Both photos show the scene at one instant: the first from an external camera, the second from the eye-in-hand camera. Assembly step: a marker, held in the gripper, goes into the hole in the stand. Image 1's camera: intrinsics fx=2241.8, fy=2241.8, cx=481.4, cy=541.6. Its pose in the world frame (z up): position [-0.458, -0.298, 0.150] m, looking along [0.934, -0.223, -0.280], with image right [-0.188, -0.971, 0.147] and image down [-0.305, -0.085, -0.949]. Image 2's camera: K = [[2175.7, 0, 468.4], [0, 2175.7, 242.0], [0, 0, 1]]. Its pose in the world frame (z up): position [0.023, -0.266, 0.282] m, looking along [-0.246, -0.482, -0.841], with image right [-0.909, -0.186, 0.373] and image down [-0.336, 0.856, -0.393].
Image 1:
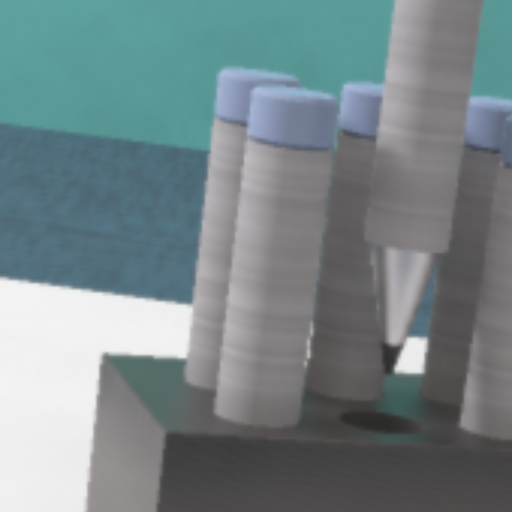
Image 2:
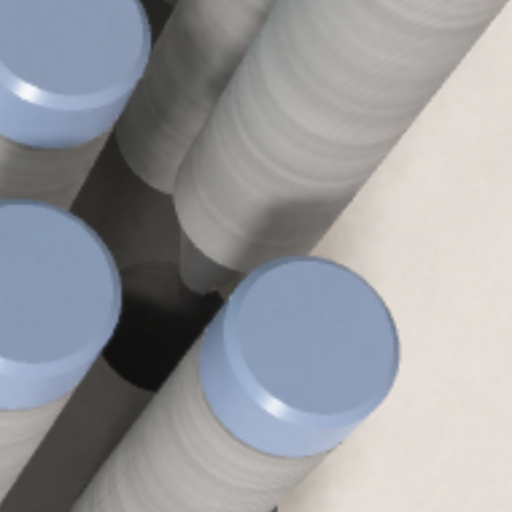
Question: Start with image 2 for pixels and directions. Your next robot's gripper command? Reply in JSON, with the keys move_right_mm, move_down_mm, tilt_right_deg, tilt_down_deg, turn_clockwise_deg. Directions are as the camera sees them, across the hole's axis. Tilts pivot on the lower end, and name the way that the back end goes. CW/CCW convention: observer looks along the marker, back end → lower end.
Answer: {"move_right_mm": -0.1, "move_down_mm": 0.1, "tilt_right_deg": 0, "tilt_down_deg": 0, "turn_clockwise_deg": 0}
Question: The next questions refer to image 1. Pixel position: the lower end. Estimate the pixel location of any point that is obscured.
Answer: (388, 374)
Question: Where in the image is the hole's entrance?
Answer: (381, 422)
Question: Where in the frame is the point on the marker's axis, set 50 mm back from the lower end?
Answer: (421, 130)
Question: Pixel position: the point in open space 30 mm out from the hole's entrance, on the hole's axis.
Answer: (400, 280)
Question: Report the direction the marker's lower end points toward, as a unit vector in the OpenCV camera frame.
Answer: [-0.14, 0.95, 0.27]
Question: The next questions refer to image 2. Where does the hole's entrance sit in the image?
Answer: (163, 326)
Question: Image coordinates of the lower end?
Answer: (186, 294)
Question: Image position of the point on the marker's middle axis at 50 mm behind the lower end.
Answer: (316, 106)
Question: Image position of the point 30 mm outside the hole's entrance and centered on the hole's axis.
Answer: (232, 229)
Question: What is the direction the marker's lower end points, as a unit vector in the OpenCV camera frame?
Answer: [-0.37, 0.39, 0.84]
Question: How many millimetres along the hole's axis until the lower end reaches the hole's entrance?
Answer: 10 mm
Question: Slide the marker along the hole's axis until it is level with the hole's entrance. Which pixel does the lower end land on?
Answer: (163, 325)
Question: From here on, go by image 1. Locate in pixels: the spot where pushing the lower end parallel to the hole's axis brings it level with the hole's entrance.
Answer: (381, 422)
